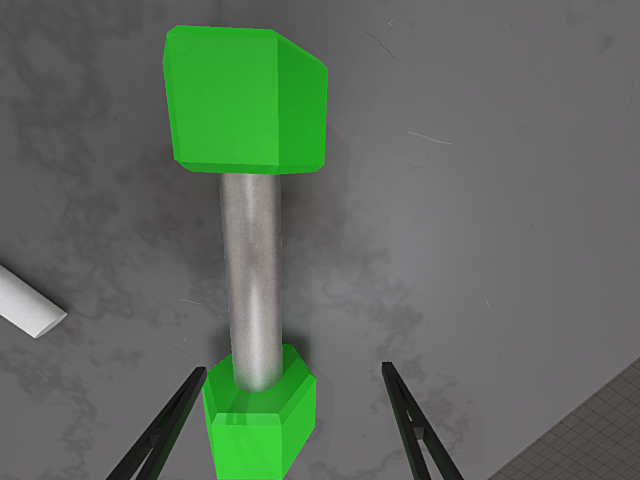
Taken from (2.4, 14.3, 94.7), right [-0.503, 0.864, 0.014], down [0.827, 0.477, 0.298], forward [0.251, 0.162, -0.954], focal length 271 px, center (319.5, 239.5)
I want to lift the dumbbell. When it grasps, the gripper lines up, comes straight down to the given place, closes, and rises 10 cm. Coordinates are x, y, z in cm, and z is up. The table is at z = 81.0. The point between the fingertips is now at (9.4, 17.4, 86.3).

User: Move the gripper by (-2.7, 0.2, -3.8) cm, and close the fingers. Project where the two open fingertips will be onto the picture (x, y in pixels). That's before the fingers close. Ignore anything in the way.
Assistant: (262, 274) and (397, 271)

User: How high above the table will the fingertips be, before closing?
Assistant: 1.6 cm

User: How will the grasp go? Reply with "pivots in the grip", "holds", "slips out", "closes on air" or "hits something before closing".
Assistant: hits something before closing
